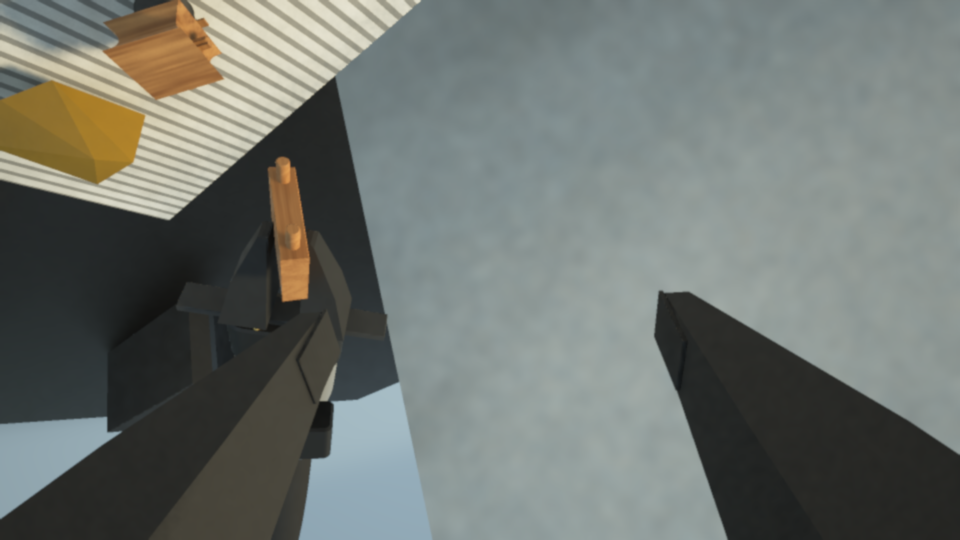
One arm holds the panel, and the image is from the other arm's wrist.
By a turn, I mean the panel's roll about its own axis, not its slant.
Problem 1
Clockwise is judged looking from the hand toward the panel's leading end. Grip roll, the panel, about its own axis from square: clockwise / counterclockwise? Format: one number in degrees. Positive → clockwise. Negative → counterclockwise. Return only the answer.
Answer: 20
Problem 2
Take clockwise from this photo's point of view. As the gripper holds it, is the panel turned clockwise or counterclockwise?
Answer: counterclockwise
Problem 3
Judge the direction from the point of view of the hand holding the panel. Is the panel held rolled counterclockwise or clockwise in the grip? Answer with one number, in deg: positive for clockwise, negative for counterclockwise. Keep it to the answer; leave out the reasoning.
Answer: 20
